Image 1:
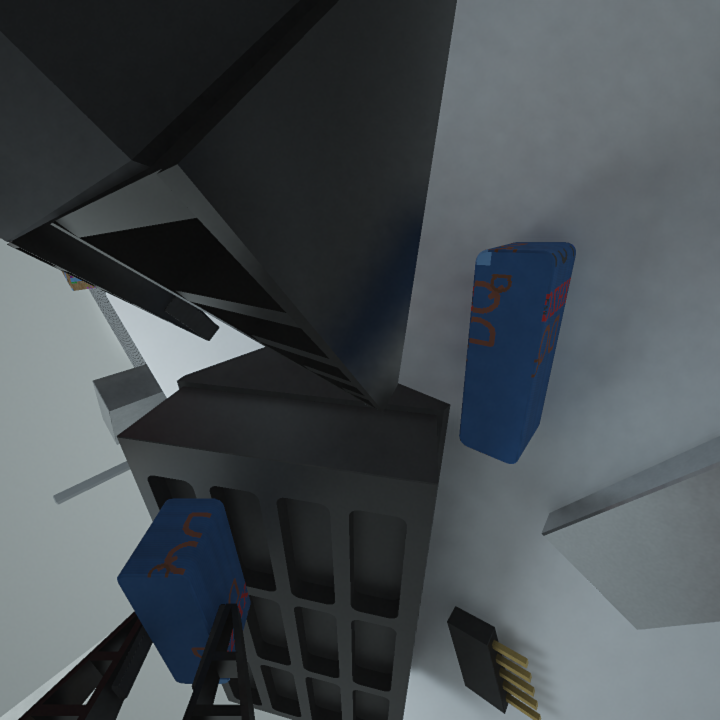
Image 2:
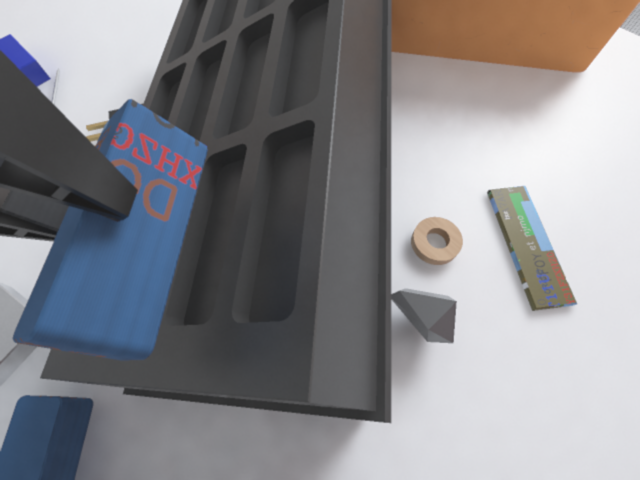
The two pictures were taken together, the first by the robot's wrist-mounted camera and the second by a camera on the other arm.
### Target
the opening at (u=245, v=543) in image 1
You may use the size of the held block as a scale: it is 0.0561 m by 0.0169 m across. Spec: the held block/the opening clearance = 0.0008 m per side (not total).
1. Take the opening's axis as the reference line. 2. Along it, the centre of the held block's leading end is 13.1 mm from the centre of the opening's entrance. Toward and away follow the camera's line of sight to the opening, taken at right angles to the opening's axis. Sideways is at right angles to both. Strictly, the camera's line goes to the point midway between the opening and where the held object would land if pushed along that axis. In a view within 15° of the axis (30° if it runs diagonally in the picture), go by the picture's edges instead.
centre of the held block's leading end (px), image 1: (213,557)
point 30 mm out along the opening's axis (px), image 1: (194,639)
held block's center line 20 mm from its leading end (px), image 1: (182,631)
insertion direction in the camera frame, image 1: [0.19, -0.43, 0.88]
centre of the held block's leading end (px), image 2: (167,244)
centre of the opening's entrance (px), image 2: (208,227)
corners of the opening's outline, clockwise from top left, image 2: (206,156), (248,141), (210,324), (162,326)
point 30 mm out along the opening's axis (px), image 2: (115,172)
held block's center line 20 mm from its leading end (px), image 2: (82,210)
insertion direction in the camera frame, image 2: [0.51, 0.40, 0.76]
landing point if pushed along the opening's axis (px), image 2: (205,263)
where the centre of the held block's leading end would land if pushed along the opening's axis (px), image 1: (234,522)
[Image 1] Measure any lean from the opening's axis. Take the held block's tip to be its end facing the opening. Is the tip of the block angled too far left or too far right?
Too far left
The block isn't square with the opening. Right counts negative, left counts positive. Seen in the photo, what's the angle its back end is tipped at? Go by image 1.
-10°
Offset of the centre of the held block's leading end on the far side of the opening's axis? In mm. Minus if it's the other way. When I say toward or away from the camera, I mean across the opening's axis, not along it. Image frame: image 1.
-9.2
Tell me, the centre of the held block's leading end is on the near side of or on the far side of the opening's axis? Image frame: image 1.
near side
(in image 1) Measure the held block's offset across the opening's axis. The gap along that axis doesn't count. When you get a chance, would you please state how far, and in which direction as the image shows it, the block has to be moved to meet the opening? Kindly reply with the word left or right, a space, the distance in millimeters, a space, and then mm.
right 7.4 mm
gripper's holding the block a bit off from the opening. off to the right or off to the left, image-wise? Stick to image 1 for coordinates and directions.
to the left
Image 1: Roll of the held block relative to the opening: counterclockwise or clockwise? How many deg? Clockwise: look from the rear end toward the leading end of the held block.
0°
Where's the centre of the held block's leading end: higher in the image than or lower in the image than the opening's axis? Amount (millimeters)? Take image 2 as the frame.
lower, 9.3 mm
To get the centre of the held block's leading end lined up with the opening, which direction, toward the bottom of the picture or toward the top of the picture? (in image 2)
up
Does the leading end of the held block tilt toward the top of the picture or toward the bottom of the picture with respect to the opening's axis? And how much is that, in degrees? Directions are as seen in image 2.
up, 5°
